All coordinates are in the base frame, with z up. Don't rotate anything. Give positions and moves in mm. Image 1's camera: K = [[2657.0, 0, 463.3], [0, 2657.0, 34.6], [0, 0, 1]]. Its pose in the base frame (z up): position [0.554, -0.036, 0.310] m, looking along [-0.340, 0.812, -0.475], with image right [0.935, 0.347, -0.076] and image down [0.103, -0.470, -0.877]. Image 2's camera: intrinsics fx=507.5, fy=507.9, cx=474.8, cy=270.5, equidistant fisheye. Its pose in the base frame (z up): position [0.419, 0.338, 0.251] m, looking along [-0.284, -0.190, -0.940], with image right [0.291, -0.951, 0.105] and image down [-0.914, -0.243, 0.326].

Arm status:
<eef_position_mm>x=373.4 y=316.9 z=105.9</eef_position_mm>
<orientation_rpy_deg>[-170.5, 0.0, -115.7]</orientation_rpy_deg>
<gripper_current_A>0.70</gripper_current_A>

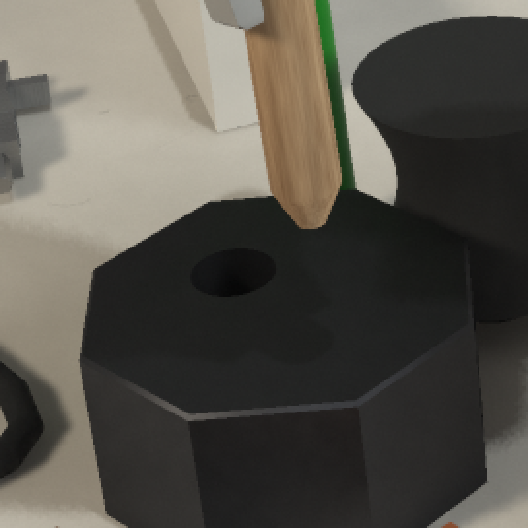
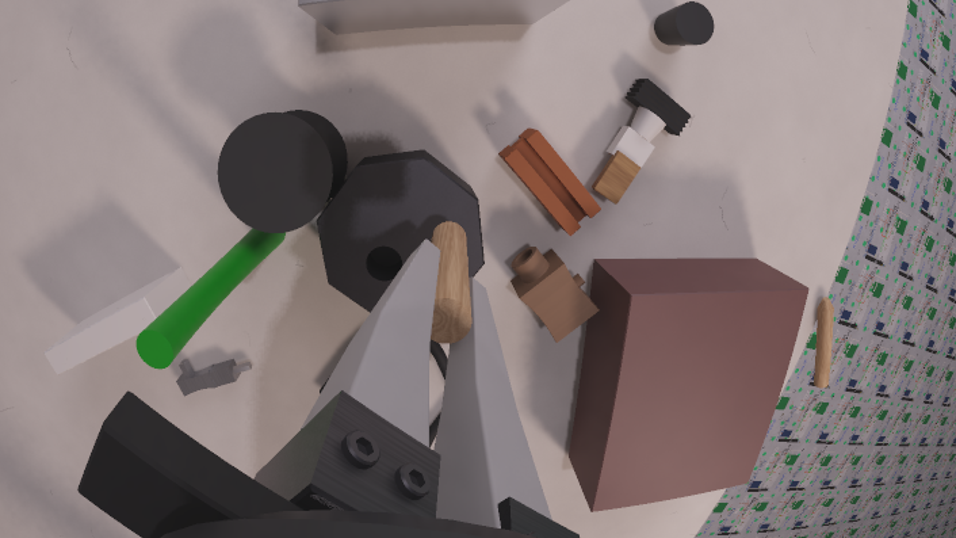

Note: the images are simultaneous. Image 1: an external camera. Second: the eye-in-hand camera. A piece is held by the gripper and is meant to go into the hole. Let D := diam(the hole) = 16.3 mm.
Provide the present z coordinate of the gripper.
105.9

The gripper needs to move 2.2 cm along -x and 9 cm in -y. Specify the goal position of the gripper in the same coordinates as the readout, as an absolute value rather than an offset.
x=351.4 y=226.9 z=105.9

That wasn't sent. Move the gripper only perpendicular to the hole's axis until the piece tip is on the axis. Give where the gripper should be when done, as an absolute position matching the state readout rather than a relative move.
x=345.1 y=337.4 z=105.9
